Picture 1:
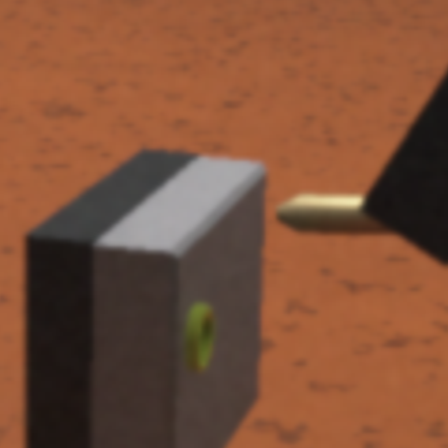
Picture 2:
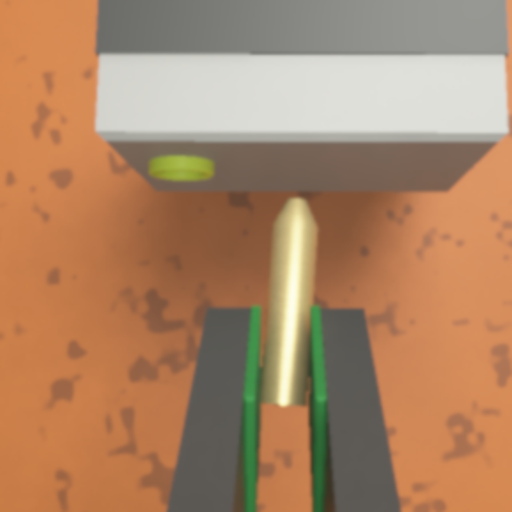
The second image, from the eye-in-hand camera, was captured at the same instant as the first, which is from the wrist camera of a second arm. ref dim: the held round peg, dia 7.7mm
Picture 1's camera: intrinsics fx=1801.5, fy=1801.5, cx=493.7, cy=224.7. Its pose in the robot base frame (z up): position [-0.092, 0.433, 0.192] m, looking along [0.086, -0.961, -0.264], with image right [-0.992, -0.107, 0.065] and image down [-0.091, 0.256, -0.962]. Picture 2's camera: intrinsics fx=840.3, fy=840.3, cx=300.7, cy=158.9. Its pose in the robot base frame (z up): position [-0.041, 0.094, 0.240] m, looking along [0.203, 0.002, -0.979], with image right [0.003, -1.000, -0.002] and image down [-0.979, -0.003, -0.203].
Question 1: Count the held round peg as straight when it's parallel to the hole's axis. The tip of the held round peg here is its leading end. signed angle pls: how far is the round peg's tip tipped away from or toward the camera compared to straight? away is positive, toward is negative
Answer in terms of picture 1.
+5°
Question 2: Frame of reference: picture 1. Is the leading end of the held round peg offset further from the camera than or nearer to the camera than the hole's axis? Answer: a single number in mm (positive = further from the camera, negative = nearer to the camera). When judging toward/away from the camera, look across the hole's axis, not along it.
16
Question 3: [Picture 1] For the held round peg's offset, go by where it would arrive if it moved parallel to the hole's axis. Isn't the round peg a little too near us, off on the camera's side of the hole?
No
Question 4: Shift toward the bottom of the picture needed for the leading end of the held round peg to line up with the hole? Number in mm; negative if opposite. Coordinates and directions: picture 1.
25
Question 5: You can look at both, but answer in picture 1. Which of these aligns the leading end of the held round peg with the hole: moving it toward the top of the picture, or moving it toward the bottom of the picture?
down
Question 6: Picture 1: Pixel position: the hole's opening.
(206, 339)
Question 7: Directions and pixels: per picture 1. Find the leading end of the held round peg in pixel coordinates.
(278, 213)
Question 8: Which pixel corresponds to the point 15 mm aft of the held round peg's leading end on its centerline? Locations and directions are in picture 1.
(352, 215)
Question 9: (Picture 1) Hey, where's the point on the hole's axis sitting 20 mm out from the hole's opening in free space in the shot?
(310, 349)
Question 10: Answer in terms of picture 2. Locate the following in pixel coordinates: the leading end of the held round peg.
(297, 200)
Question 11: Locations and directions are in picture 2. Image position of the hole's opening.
(181, 175)
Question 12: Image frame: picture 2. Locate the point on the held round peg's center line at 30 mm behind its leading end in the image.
(284, 380)
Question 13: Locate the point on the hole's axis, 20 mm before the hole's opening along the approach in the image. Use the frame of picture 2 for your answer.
(178, 278)
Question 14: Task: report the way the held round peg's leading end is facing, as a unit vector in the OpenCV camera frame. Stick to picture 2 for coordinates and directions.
[0.07, -0.95, 0.29]
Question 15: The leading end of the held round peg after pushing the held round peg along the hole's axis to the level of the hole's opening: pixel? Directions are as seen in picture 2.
(297, 155)
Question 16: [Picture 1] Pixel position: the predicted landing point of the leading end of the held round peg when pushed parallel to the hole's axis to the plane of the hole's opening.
(238, 210)
